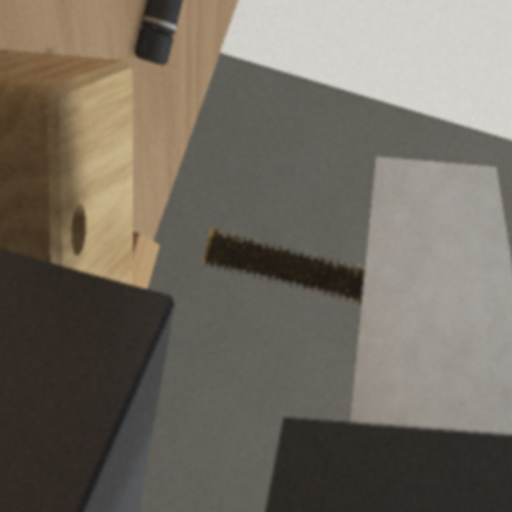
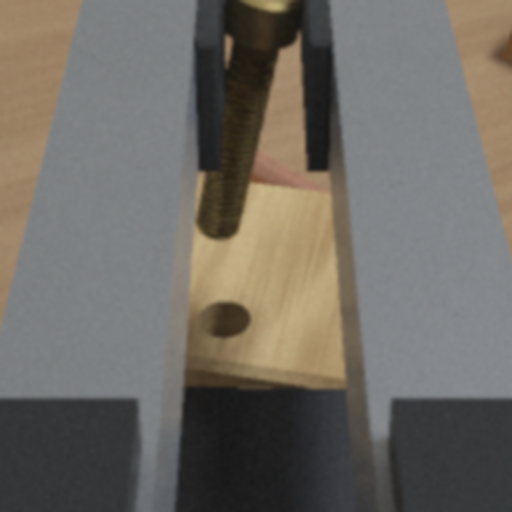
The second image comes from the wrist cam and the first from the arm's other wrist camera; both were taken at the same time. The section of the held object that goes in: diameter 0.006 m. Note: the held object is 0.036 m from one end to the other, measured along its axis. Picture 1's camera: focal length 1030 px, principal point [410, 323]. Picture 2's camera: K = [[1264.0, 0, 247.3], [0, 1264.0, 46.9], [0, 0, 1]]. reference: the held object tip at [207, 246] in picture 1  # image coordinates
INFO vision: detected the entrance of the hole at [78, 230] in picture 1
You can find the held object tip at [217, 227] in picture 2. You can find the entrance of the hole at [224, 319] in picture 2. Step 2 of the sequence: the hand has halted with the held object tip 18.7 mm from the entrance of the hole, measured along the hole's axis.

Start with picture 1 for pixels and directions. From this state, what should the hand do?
Swing the held object's tail end 10° toward the top of the picture and 5° toward the viewer, pivoting on its tip. Shift the held object 0.8 mm toward the top of the picture and 2.7 mm away from the viewer. Then push it straight in.
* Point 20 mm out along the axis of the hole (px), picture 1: [220, 242]
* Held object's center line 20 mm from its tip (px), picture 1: [346, 281]
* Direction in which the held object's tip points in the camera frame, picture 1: [-0.96, -0.24, -0.13]
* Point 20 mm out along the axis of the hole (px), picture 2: [221, 205]
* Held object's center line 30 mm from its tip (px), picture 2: [258, 31]
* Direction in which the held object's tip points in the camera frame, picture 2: [-0.18, 0.84, 0.52]
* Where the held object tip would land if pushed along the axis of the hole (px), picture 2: [219, 333]
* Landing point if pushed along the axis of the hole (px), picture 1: [72, 235]
